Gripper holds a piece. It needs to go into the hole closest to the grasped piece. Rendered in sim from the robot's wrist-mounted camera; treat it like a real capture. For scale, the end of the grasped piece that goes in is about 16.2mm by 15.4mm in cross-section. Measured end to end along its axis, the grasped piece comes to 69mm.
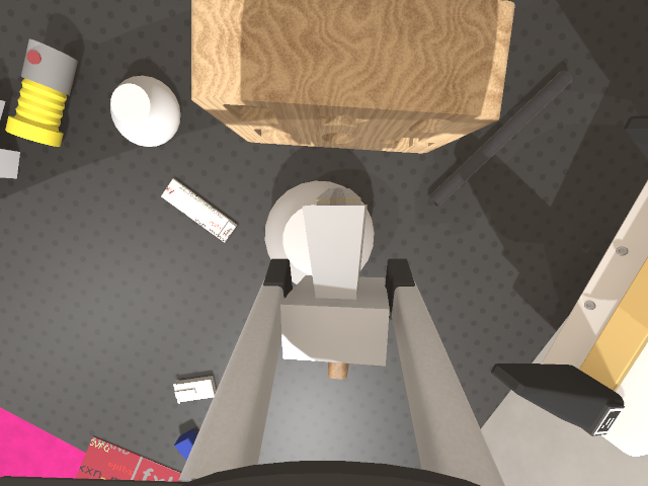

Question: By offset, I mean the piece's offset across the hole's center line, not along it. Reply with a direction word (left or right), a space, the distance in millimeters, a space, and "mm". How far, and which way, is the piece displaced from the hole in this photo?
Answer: right 1 mm

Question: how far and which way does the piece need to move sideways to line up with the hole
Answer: 1 mm left

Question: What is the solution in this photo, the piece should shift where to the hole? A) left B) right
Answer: A

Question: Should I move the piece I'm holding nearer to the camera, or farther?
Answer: I should move it farther.

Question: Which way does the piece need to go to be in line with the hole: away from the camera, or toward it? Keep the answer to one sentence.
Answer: It needs to go away from the camera.

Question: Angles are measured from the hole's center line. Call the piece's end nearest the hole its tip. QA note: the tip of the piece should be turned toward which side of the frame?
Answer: Right

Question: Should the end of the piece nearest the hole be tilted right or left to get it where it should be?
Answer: right
